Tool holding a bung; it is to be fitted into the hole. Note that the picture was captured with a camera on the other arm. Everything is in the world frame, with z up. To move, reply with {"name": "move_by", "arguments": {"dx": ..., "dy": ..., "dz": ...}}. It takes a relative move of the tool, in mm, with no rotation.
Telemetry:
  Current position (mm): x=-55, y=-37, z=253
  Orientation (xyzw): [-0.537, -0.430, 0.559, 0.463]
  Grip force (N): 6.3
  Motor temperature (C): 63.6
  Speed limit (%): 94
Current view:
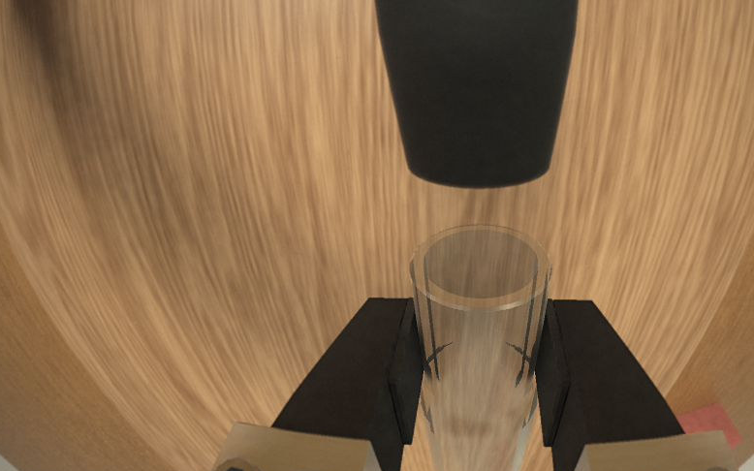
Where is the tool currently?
x=-55, y=-37, z=253
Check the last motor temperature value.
63.6 C
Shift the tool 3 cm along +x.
{"name": "move_by", "arguments": {"dx": 30, "dy": 0, "dz": 0}}
